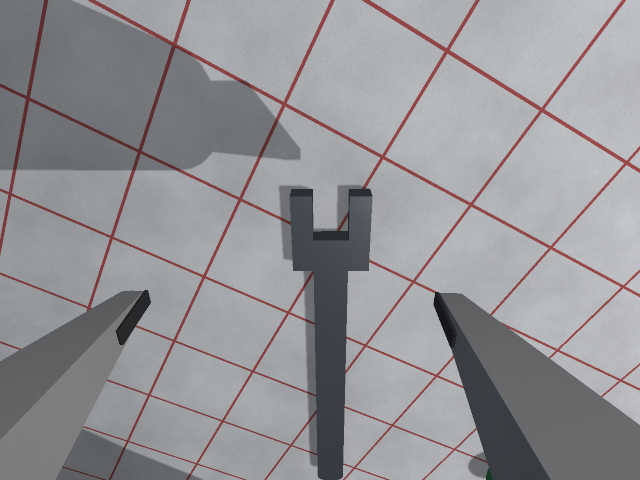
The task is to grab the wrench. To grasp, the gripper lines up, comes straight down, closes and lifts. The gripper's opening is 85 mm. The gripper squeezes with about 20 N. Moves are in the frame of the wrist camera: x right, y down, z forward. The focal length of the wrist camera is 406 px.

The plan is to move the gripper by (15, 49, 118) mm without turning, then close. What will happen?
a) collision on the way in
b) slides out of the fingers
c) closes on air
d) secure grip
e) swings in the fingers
d
